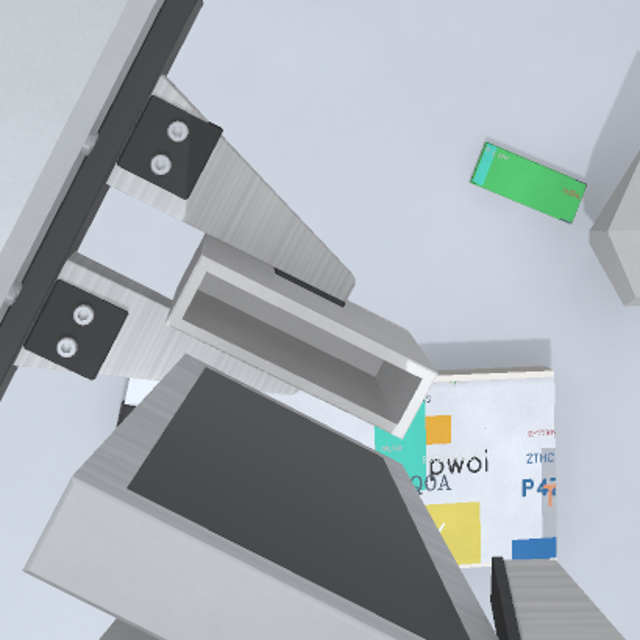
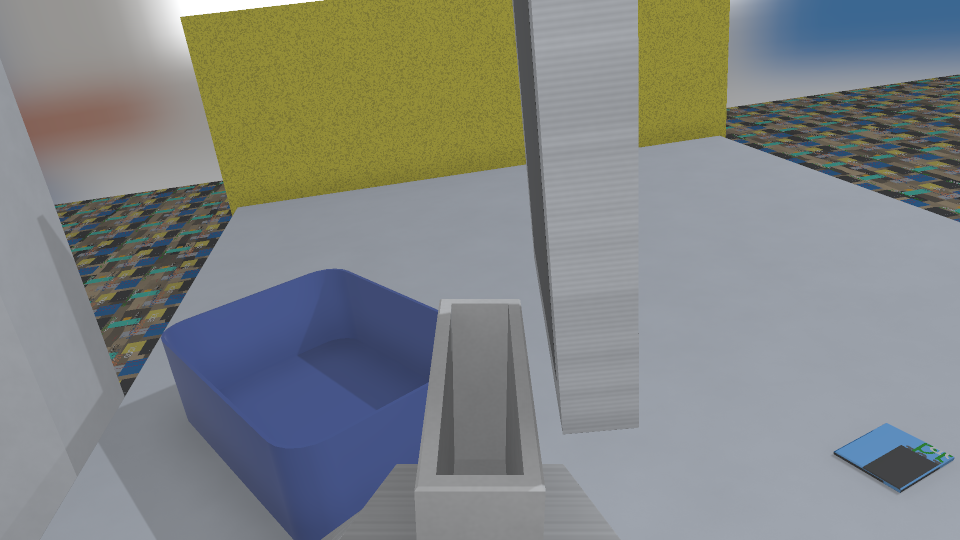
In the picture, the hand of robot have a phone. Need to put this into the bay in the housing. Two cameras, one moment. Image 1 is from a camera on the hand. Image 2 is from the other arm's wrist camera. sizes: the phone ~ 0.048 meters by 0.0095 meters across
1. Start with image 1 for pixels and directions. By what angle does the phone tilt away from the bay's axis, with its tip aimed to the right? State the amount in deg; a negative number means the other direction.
1
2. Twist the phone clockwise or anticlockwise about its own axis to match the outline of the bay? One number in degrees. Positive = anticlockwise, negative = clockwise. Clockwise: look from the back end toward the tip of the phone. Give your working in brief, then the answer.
Across its tip, its midline runs from (177, 375) to (388, 483)
Matched to the bay, that would run from (176, 376) to (388, 483)
So it's rolled about 0°
So: 0
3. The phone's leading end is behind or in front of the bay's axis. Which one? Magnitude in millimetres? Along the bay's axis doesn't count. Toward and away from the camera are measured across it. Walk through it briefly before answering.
Image 1: tip at (283, 430), bay at (304, 349)
Image 2: tip at (576, 328), bay at (480, 370)
Let g be the gap along the axis, d the offset away from image 1's camera, and s the offset to the right in image 1
s ≈ -7.0 mm
In image 1 it looks 14.3 mm out along the axis: 0.25 g + 0.97 d + 0.06 s = 14.3
In image 2 it looks 6.5 mm out along the axis: 0.86 g + 0.31 d + 0.41 s = 6.5
Solving: g = 6.0 mm, d = 13.6 mm
So: Behind, 13.6 mm
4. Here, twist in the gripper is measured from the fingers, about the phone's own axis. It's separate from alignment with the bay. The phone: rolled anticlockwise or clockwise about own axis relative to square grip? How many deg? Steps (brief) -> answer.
Across its tip, its midline runs from (177, 375) to (388, 483)
Square in the fingers, that would run from (163, 432) to (401, 427)
So it's rolled about 28° clockwise
So: Clockwise, 28 deg
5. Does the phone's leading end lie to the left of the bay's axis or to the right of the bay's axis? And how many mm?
Left, 7.0 mm
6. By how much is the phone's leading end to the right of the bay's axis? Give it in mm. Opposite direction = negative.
-7.0
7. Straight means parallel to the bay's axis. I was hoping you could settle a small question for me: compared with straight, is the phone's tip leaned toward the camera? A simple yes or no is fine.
No
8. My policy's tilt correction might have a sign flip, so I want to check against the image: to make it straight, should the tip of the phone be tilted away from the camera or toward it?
The tip should be tilted toward the camera.
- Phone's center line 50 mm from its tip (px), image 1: (283, 487)
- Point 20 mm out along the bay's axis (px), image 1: (310, 376)
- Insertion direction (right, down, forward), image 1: [-0.10, -0.12, 0.99]
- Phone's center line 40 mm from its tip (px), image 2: (561, 70)
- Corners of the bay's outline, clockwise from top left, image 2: (451, 303), (508, 303), (523, 475), (436, 475)
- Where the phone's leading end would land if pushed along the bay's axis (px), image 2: (574, 361)
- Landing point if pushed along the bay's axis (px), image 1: (282, 420)
